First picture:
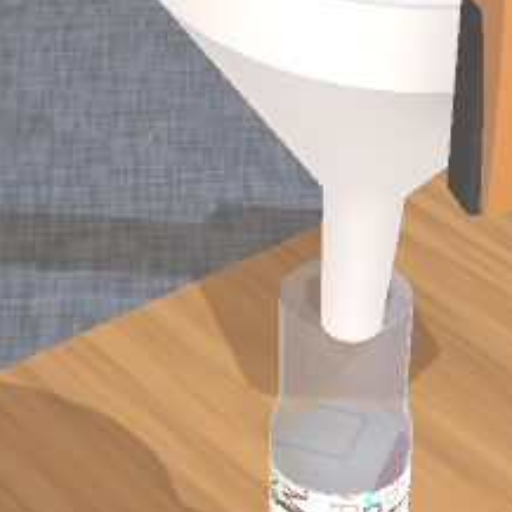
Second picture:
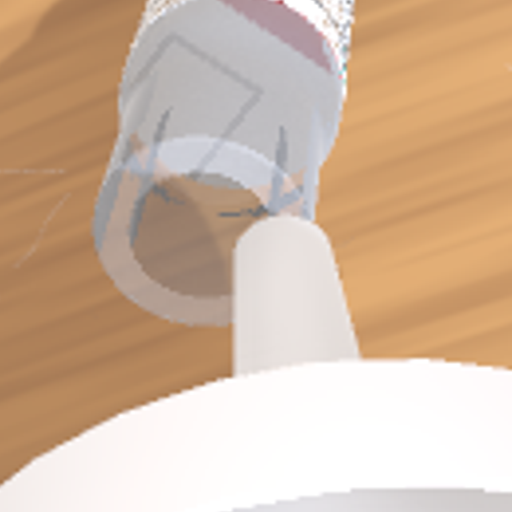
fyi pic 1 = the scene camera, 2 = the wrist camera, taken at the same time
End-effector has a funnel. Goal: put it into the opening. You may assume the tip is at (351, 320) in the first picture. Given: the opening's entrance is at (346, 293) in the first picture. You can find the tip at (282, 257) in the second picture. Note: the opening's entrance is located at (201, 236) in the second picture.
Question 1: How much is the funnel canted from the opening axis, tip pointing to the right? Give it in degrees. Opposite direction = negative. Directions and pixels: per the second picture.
-8
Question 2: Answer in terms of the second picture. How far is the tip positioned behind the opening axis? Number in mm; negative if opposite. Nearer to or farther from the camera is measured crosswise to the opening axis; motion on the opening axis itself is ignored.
0.5
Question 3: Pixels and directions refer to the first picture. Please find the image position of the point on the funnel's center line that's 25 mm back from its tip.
(364, 187)
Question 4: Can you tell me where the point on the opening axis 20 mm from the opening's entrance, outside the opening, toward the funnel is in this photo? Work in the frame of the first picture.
(351, 178)
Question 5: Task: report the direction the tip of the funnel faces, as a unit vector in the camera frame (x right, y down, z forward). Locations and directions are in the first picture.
[-0.08, 0.60, 0.79]
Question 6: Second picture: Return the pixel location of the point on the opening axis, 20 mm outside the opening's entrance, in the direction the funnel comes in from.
(175, 355)
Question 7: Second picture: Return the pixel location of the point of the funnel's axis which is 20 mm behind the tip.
(298, 379)
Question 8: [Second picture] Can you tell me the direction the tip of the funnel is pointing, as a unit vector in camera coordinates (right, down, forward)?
[-0.14, -0.68, 0.72]
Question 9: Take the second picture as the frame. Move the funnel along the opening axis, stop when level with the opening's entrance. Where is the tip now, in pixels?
(283, 253)
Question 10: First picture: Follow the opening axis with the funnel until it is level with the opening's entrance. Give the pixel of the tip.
(350, 324)
